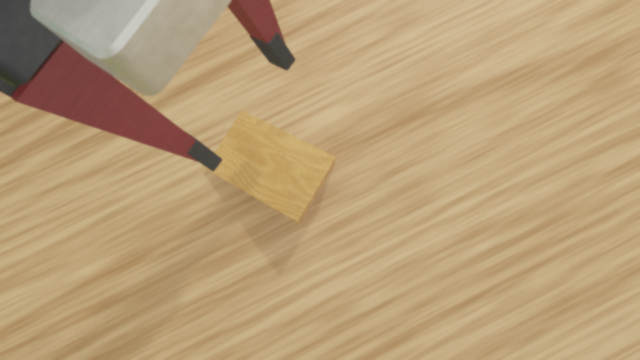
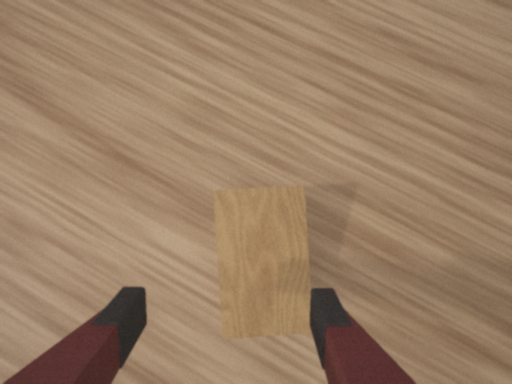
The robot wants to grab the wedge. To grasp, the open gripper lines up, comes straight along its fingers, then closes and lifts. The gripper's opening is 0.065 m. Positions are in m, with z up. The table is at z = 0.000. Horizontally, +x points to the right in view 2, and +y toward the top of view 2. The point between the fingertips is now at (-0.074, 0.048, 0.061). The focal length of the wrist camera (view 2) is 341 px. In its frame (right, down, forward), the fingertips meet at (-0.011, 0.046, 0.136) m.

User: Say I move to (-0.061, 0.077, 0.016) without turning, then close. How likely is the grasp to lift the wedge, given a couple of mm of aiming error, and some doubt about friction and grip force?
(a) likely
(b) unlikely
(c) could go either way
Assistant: c

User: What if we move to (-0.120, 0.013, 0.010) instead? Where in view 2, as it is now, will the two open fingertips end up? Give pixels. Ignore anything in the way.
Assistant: (80, 371) and (207, 372)
